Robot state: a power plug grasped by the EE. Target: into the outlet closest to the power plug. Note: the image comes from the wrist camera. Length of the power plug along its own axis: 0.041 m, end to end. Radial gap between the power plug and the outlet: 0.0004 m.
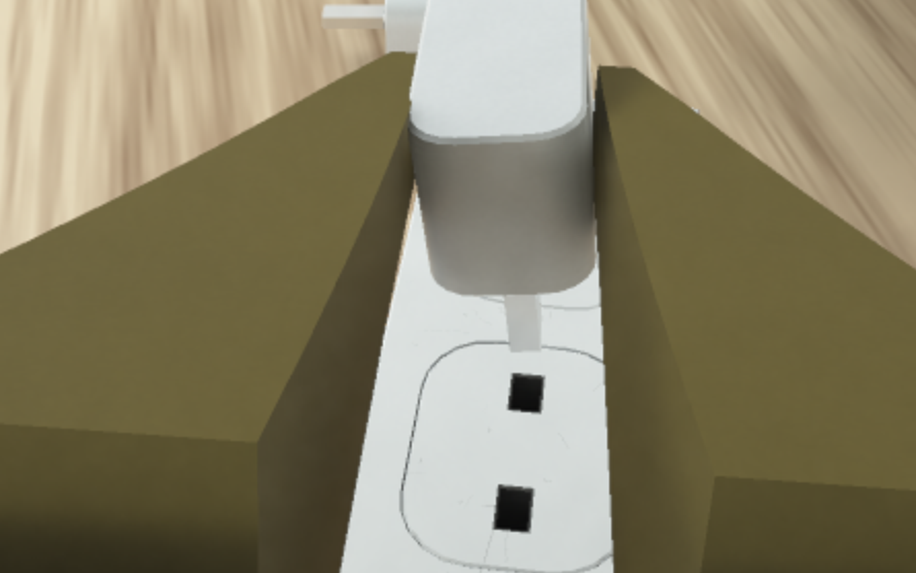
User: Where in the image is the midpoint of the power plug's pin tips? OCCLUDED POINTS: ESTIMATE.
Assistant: (529, 280)

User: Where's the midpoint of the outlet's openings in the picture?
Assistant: (520, 448)

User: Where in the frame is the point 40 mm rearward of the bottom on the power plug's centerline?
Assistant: (503, 33)

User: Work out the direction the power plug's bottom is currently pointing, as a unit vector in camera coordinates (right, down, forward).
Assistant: [0.10, 0.82, 0.57]

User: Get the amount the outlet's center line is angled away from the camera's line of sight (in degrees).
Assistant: 37.0 degrees

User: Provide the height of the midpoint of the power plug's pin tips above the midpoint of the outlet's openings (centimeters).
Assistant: 3.64 cm

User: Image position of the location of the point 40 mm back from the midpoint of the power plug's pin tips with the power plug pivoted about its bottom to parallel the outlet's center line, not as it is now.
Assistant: (544, 43)

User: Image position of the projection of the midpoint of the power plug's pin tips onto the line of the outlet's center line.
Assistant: (531, 284)

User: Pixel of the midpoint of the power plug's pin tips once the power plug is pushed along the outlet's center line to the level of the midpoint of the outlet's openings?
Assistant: (518, 443)

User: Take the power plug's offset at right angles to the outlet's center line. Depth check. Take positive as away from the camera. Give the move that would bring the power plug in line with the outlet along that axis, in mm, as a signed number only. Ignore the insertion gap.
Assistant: -0.8

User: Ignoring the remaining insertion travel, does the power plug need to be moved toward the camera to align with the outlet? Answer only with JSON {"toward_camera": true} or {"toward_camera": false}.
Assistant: {"toward_camera": true}

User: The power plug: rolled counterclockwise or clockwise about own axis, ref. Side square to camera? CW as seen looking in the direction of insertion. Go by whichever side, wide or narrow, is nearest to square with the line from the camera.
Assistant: clockwise

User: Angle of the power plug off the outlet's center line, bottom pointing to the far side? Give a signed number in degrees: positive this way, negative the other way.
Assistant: -3.0

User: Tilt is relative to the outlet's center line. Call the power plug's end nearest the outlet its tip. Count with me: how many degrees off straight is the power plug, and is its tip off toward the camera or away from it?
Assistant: 3.0 degrees, toward the camera.

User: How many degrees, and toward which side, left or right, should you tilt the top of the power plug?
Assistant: 7.3 degrees, right

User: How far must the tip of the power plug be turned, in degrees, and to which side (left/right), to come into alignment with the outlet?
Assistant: 7.3 degrees, left

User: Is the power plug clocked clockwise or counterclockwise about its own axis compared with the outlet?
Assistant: counterclockwise

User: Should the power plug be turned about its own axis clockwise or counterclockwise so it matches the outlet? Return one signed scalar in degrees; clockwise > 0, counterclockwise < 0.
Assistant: 3.3

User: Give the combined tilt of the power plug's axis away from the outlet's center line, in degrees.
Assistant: 7.9 degrees
